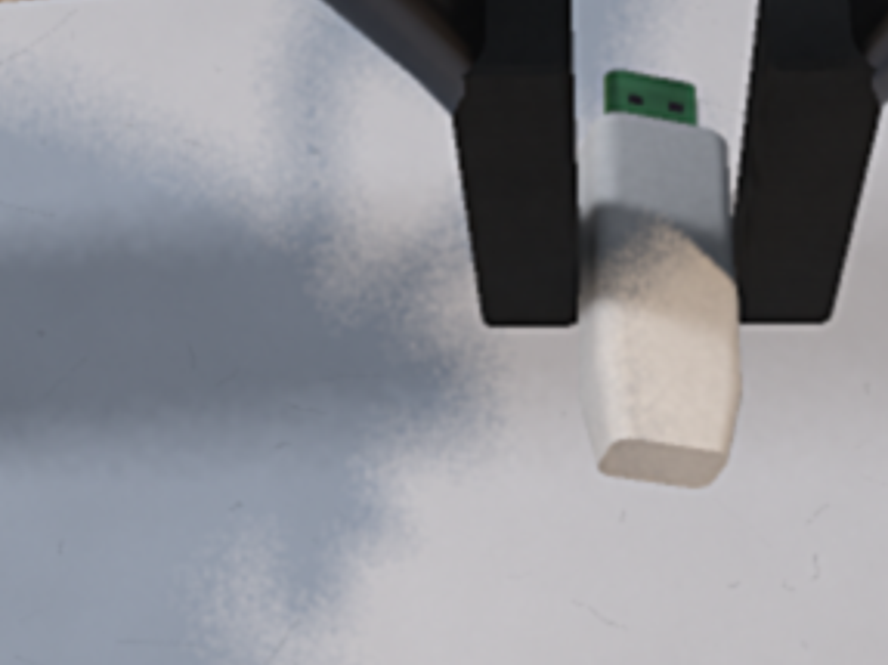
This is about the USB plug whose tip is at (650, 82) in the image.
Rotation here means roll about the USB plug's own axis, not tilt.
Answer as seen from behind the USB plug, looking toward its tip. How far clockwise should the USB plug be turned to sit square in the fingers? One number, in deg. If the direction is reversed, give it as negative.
-18
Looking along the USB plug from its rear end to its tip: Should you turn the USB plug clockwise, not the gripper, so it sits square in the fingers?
no
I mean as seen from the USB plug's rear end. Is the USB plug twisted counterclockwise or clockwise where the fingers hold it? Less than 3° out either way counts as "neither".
clockwise
